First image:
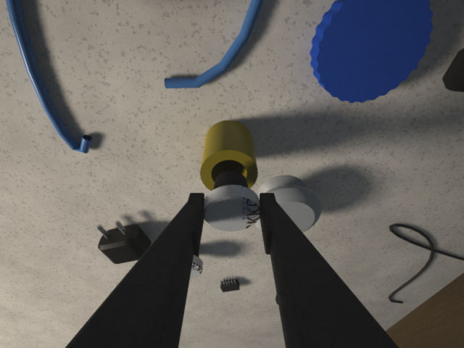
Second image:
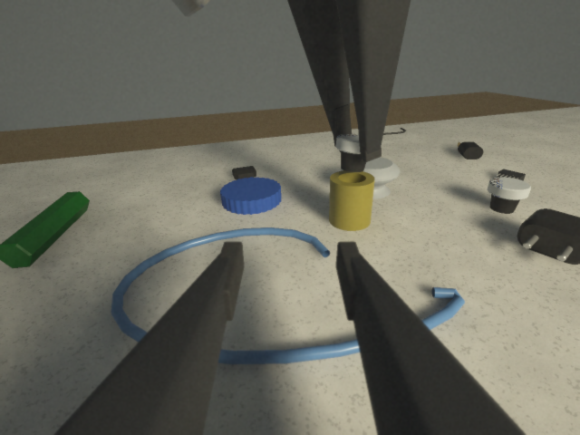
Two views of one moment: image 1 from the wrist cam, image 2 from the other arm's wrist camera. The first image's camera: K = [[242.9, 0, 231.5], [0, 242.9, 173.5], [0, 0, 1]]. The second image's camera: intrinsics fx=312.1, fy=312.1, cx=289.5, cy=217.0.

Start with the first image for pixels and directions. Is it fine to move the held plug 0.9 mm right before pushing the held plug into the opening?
No. That move goes the wrong way. Tilt the held plug's back end 7 degrees towards the camera, pivoting on its leading end. Shift the held plug 0.9 mm left. Then slide it straight in.
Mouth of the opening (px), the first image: (229,174)
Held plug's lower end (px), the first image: (230,182)
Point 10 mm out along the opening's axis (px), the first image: (229,184)
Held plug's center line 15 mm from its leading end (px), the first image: (231,201)
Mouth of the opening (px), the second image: (352,177)
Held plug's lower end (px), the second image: (352,168)
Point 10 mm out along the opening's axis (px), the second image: (352,166)
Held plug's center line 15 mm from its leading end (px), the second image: (354,150)
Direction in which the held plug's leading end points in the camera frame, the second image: [-0.06, 0.91, 0.42]
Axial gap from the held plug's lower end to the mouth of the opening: 7.3 mm
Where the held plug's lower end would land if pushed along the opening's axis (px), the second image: (351,177)
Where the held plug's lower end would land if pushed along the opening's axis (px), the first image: (230,174)
